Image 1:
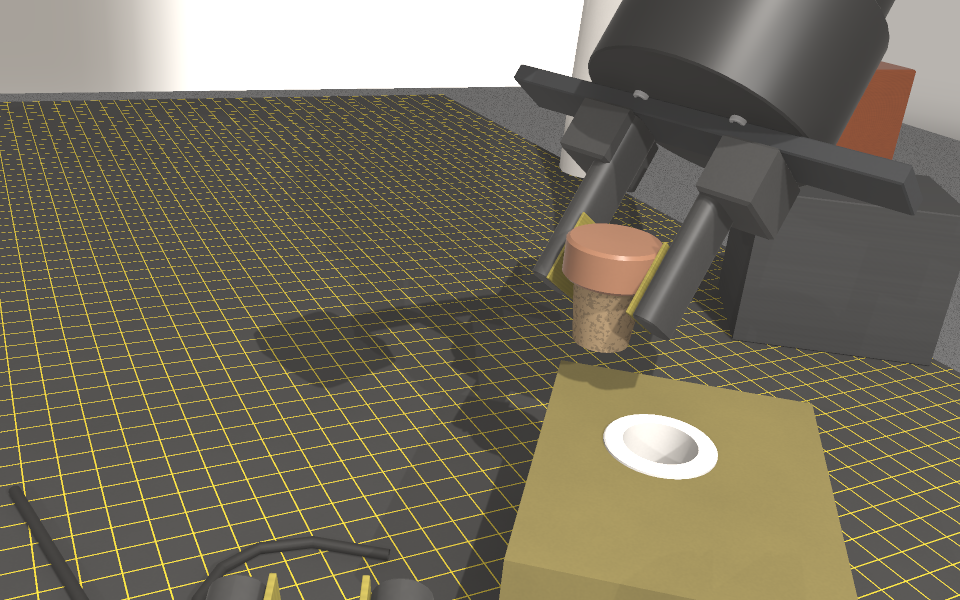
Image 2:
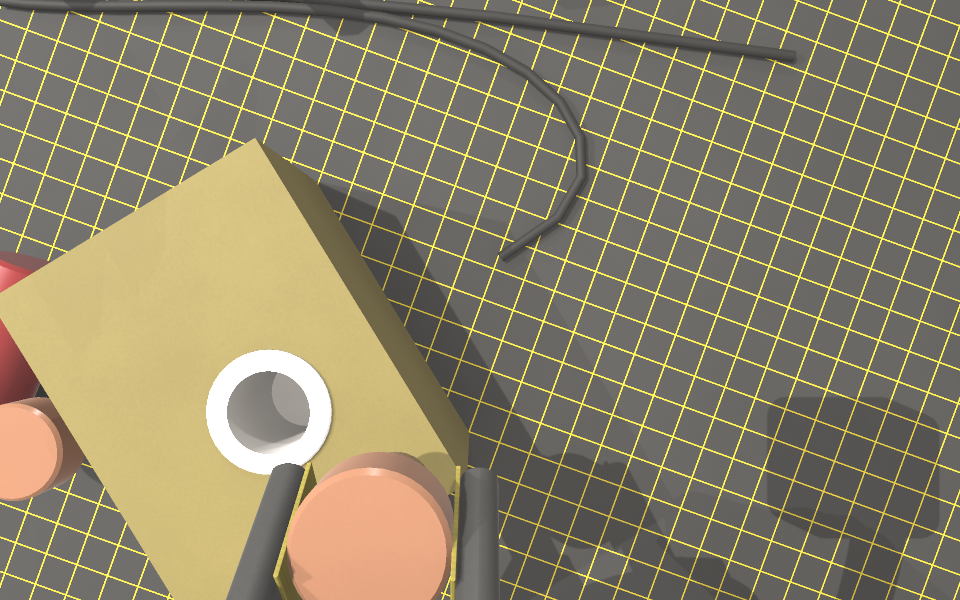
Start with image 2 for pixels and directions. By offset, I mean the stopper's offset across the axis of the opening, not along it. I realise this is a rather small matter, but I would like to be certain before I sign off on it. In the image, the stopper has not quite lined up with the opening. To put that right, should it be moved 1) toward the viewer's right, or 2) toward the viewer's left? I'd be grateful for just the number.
2
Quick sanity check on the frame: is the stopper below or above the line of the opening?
Below
